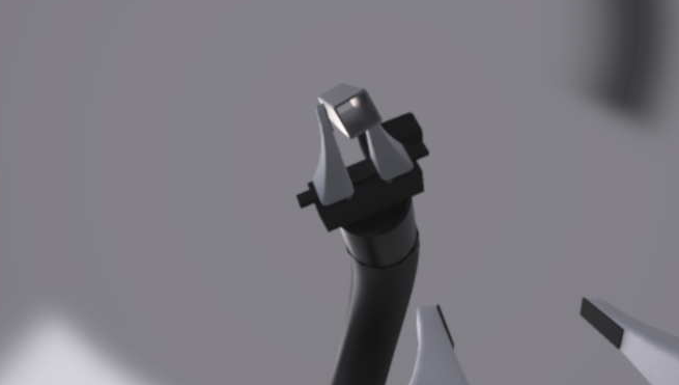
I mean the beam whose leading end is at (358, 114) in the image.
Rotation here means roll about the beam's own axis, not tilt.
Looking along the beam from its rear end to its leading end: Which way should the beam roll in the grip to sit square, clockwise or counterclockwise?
counterclockwise
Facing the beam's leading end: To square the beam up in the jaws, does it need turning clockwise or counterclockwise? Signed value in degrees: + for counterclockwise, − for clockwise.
-8
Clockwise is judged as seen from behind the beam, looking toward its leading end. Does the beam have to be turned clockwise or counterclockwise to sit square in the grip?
counterclockwise
